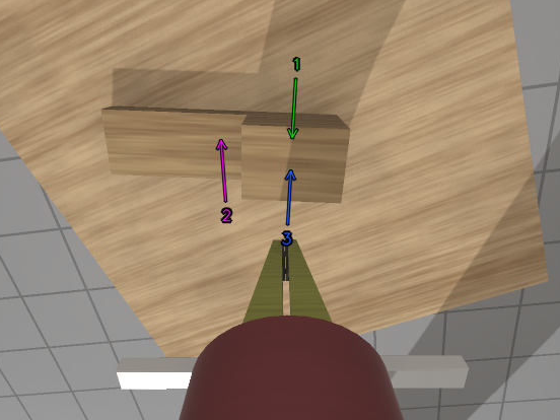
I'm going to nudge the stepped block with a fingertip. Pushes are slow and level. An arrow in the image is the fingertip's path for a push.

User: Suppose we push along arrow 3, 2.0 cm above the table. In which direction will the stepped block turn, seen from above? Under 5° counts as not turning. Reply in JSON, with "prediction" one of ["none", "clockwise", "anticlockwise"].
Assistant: {"prediction": "anticlockwise"}
